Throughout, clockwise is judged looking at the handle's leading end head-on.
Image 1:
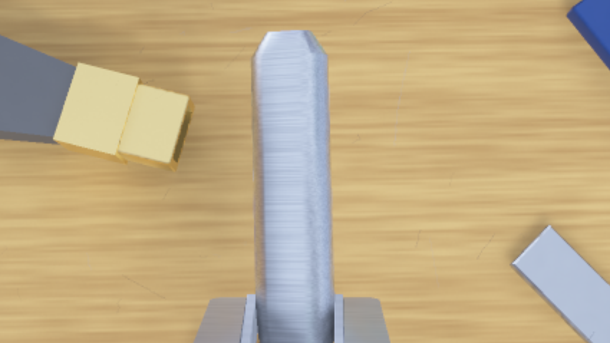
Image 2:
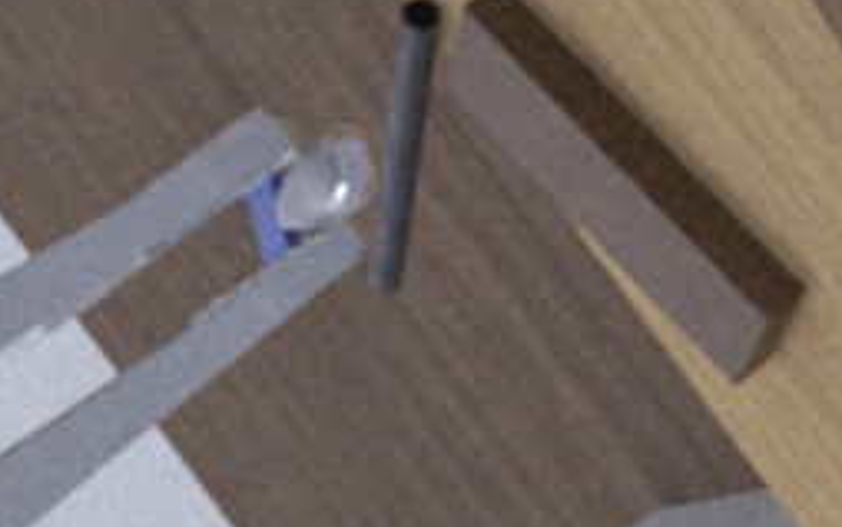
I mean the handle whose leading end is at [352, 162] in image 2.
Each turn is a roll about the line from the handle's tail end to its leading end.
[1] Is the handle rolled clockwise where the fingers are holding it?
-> Yes
